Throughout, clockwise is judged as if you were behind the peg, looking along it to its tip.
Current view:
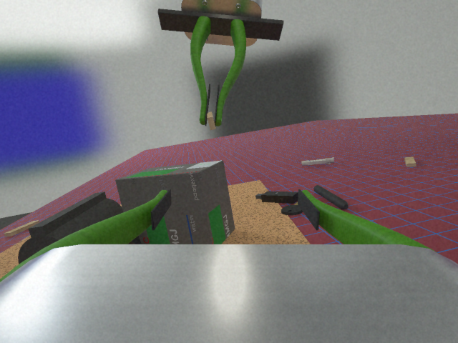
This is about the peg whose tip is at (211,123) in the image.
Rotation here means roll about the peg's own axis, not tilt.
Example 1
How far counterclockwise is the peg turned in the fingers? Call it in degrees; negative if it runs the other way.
-18
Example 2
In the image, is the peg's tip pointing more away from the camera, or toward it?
toward
